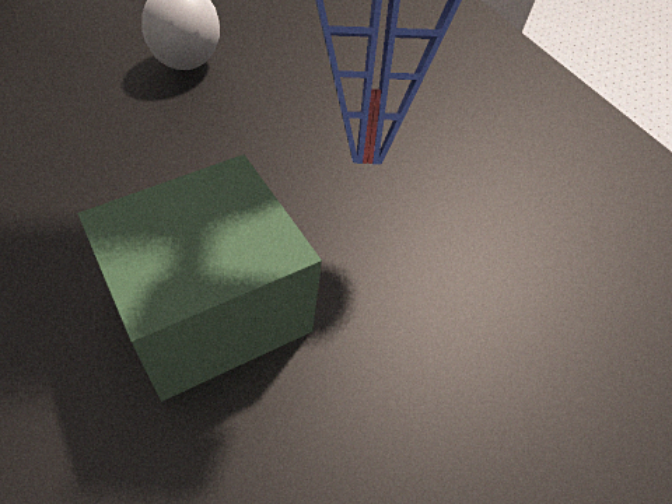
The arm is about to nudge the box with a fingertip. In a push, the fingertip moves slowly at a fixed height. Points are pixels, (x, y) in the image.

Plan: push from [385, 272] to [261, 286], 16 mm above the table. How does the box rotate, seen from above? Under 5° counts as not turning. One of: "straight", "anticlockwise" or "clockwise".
straight
